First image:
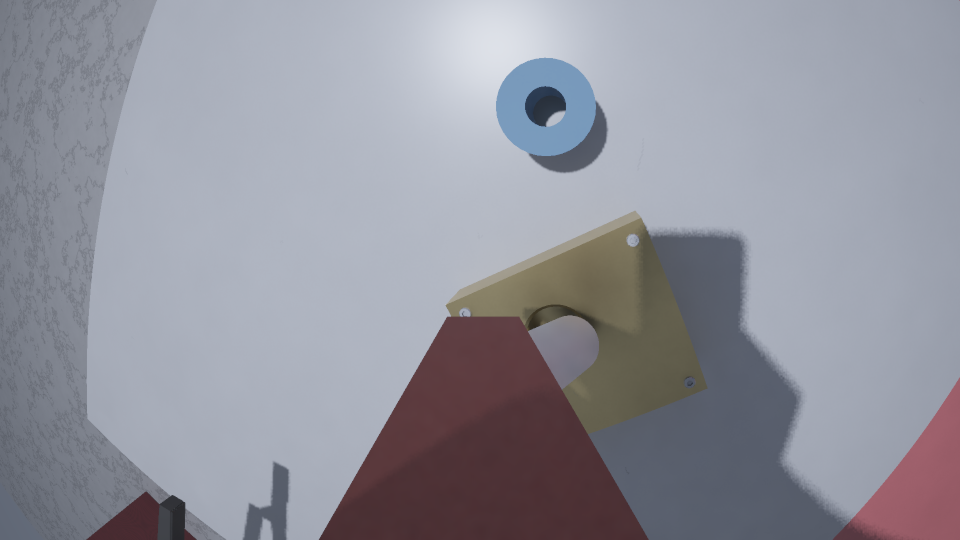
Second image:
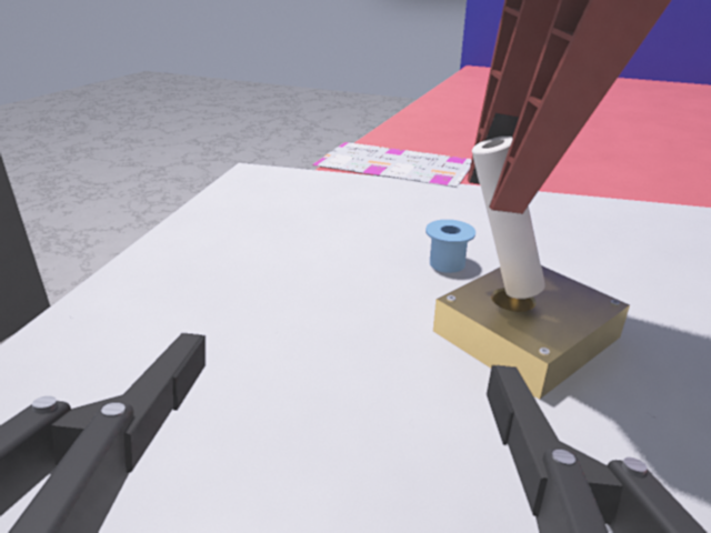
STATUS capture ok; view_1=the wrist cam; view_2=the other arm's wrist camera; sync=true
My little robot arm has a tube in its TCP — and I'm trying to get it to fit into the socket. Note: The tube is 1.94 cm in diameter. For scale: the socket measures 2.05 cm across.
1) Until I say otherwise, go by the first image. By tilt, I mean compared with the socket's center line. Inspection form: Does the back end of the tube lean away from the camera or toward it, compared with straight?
The back end leans 7° toward the camera.
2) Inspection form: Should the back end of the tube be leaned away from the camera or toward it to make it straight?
The back end should be leaned 7° away from the camera.
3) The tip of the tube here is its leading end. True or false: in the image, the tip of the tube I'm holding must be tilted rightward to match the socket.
False
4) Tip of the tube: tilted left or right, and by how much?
Right by 18°
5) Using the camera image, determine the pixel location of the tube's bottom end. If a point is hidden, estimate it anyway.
(571, 344)
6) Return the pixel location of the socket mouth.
(555, 336)
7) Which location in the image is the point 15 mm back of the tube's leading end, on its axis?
(554, 354)
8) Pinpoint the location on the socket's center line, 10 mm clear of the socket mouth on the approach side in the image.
(553, 346)
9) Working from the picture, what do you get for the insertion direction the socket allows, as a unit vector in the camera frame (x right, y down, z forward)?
[0.21, -0.23, 0.95]
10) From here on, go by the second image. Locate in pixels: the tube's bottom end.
(525, 287)
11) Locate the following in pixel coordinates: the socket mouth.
(513, 299)
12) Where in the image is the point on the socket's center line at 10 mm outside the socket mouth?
(516, 282)
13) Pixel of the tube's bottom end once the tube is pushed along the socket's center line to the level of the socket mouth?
(523, 298)
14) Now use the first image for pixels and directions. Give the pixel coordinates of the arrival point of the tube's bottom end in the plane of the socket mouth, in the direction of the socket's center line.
(571, 337)
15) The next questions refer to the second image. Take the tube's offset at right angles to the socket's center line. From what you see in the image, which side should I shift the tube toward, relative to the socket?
The left
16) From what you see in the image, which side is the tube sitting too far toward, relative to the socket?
The right
